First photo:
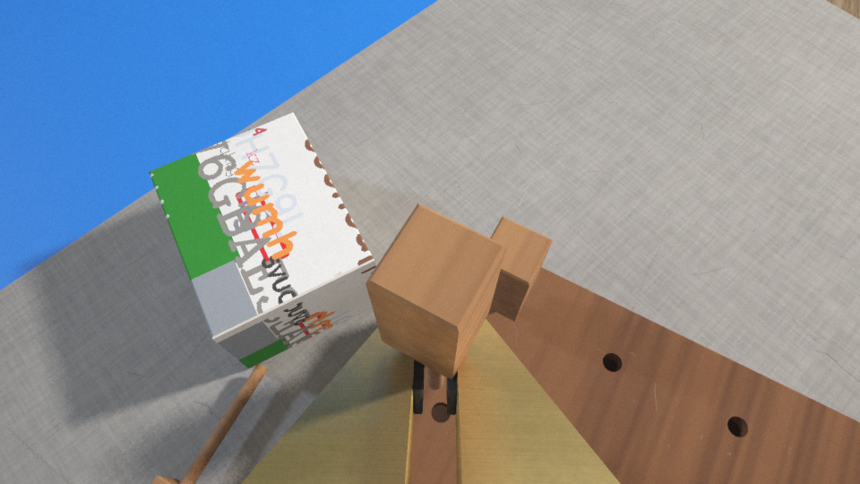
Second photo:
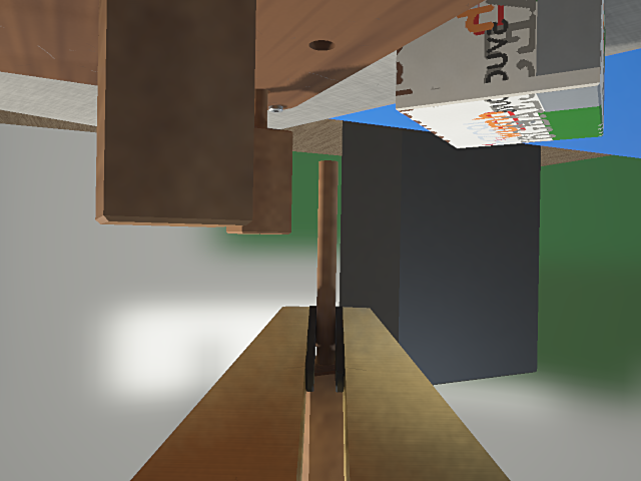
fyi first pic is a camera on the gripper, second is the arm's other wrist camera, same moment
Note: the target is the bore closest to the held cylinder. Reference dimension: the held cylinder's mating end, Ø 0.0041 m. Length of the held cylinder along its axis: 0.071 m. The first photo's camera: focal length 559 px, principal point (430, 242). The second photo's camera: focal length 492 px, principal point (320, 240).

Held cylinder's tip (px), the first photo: (435, 381)
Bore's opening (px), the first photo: (440, 412)
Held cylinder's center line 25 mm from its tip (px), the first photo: (435, 354)
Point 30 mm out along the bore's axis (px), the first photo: (442, 390)
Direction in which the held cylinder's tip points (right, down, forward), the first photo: [0.00, 0.44, 0.90]
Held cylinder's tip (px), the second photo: (328, 162)
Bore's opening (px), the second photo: (322, 45)
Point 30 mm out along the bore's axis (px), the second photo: (319, 189)
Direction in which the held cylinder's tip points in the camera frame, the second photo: [0.02, -1.00, 0.00]
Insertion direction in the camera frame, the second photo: [0.02, -1.00, 0.00]
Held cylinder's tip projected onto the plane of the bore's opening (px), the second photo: (330, 52)
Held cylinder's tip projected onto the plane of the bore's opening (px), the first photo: (434, 399)
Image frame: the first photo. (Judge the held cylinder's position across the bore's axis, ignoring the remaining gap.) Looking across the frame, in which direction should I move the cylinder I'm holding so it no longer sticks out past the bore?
To the right.
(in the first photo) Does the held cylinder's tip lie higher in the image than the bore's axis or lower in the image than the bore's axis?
Higher
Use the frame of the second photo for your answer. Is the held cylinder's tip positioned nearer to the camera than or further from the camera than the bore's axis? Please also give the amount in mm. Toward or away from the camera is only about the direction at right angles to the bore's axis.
3.5 mm further
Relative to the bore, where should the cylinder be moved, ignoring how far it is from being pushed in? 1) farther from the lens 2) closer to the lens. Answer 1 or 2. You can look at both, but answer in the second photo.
2
